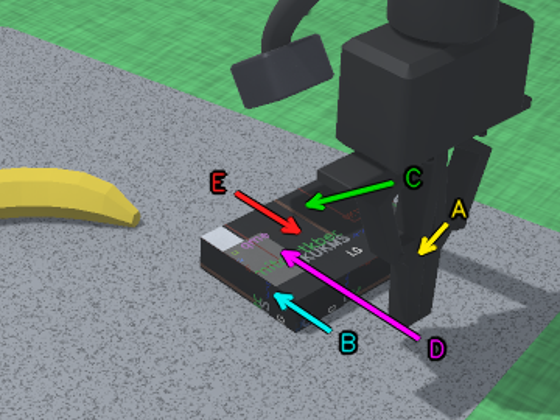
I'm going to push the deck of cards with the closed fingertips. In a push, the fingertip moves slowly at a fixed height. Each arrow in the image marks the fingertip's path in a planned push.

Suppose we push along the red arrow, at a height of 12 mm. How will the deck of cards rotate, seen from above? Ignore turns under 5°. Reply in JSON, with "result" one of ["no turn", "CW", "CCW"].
{"result": "no turn"}
